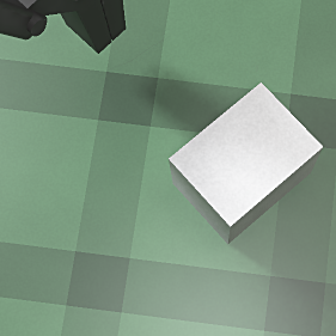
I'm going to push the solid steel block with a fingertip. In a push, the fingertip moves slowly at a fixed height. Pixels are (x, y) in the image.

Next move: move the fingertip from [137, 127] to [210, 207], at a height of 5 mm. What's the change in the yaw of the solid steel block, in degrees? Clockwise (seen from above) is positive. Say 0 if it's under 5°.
-46
